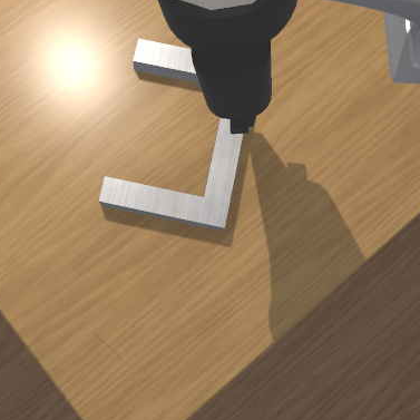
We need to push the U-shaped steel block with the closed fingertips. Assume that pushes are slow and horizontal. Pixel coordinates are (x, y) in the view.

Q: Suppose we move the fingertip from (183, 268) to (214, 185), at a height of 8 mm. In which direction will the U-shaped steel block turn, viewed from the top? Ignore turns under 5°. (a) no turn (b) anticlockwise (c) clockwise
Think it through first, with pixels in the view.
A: In the view, it goes mostly up.
The center of mass is at (195, 136).
The push's line passes right of the center of mass.
Pushing up, right of the center of mass, turns it counterclockwise.
Answer: b
